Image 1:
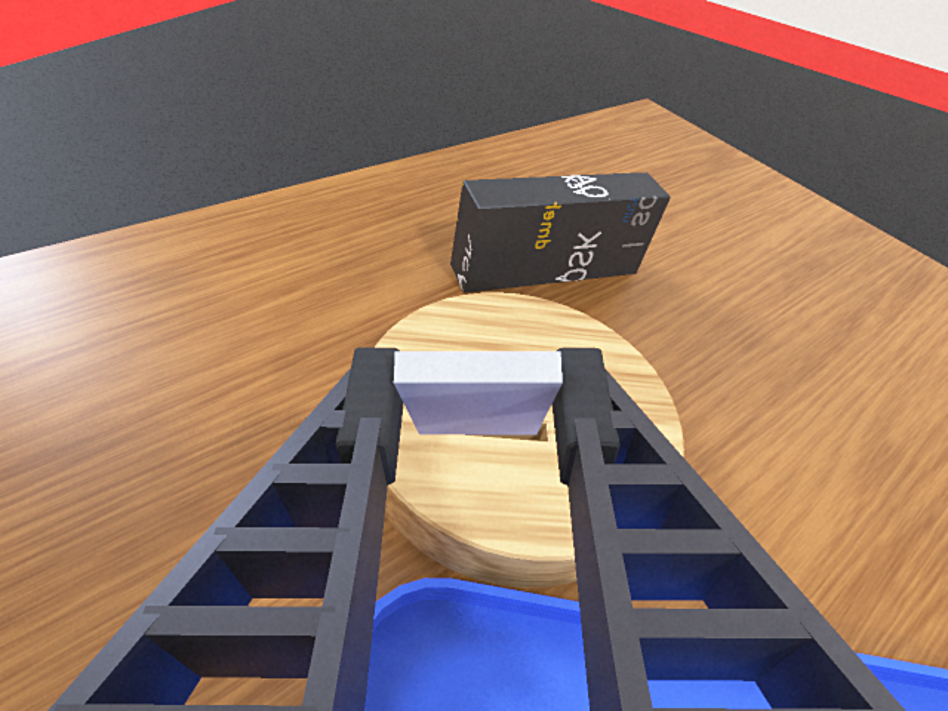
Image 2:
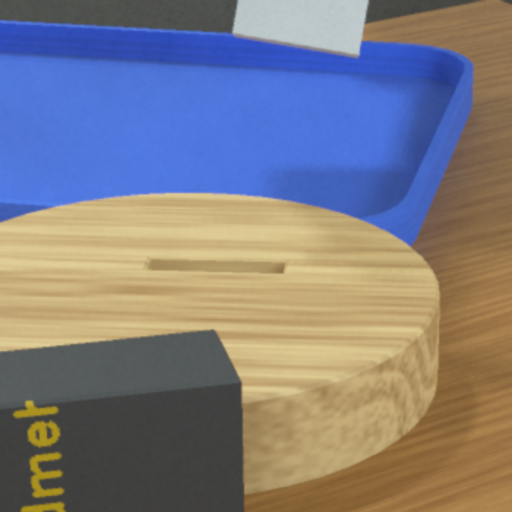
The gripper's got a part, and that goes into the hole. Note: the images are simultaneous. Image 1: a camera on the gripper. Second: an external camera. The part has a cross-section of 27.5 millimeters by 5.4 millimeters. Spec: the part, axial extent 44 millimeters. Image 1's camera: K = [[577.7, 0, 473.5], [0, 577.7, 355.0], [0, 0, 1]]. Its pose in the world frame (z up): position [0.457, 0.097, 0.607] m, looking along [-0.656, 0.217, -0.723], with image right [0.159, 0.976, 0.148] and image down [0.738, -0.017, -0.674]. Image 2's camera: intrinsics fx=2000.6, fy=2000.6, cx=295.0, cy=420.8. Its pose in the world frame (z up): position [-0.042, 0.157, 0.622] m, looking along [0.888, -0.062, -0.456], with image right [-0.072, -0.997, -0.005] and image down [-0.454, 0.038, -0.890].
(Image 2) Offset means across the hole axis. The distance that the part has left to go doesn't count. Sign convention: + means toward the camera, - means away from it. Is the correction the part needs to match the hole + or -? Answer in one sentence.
The correction is +.

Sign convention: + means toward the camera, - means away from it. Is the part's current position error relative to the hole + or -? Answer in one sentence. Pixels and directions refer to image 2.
The error is -.

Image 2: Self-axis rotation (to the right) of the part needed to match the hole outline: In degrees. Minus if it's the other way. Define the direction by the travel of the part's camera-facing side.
-1

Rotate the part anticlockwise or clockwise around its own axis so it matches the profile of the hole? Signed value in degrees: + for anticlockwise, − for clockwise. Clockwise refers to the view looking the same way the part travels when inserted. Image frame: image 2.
-1

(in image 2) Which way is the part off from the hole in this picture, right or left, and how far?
Right, 17.8 mm

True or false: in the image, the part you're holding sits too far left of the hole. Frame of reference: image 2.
False

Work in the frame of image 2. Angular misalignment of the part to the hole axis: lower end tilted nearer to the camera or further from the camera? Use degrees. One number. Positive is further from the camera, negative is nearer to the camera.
-23

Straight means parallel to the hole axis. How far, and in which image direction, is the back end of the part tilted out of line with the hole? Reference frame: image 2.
11° to the right
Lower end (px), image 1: [477, 423]
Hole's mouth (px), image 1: [503, 427]
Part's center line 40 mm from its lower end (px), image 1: [477, 374]
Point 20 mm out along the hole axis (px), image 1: [516, 388]
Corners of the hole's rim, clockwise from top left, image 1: [458, 415], [546, 422], [548, 440], [458, 433]
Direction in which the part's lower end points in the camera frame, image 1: [0.01, 0.32, 0.95]
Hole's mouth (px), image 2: [216, 264]
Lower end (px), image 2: [295, 45]
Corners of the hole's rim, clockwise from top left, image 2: [150, 256], [285, 259], [282, 272], [145, 268]
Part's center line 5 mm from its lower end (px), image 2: [299, 23]
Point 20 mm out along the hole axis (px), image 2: [213, 175]
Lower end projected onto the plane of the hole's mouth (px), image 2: [296, 217]
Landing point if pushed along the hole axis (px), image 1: [456, 505]

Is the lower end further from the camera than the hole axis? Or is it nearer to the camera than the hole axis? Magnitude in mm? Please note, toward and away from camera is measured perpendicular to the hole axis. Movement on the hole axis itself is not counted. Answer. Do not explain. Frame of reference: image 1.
Nearer, 31.5 mm

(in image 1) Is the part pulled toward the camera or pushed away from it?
pulled
